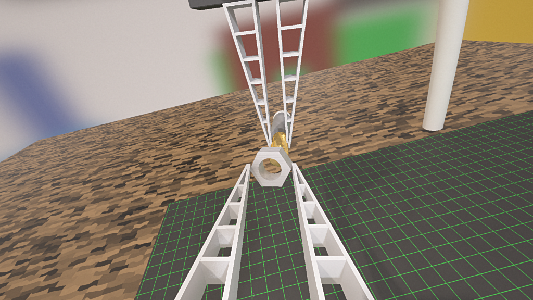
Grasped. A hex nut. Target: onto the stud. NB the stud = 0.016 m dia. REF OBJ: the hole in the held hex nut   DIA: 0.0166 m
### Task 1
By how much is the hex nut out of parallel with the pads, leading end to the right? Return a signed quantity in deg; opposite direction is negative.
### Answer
13

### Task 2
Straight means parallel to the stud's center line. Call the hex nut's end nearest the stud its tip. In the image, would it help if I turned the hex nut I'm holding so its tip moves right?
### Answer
No

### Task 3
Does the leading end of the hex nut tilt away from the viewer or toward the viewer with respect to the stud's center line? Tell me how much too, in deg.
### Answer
away, 8°

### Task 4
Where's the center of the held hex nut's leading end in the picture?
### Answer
(273, 163)

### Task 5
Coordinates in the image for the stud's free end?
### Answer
(278, 158)

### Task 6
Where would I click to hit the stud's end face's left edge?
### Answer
(269, 157)

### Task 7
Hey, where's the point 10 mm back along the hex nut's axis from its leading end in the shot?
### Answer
(270, 167)

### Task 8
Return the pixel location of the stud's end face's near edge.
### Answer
(279, 149)

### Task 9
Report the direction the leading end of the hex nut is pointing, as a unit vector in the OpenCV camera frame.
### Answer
[0.23, -0.26, 0.94]

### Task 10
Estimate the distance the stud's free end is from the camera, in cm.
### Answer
17.0 cm

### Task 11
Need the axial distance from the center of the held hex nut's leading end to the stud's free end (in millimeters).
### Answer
8.7 mm

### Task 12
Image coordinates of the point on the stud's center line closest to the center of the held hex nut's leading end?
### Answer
(277, 163)

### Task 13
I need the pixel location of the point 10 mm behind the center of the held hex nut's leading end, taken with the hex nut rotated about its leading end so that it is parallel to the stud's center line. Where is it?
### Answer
(272, 169)

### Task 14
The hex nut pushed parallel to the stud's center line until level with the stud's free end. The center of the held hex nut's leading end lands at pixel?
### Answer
(274, 158)
